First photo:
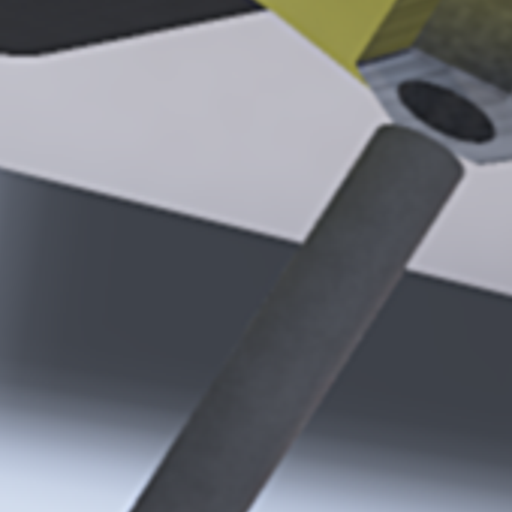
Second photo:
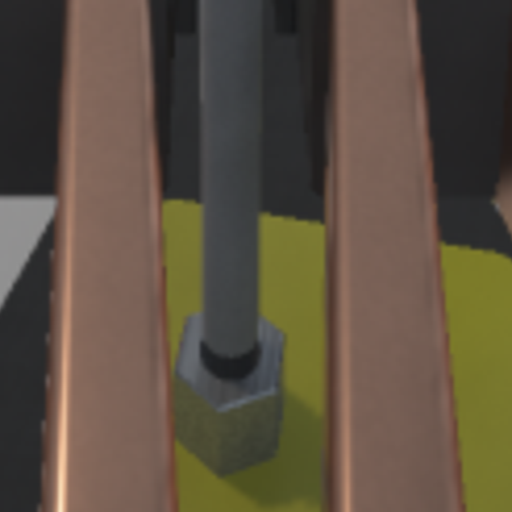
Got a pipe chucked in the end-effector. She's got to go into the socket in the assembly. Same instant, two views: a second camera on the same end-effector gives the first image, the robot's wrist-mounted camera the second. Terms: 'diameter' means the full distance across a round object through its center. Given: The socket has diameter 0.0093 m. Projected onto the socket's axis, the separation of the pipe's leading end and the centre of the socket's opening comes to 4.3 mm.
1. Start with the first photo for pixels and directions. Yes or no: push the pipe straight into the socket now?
Yes. It's lined up and straight, so slide it straight in.
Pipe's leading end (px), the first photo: [419, 152]
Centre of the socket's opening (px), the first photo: [445, 112]
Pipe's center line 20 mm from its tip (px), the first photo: [296, 344]
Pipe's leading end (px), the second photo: [230, 329]
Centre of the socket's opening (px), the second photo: [230, 350]
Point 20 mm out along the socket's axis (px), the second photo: [230, 246]
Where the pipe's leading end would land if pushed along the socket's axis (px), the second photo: [230, 351]
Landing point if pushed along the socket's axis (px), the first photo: [445, 112]
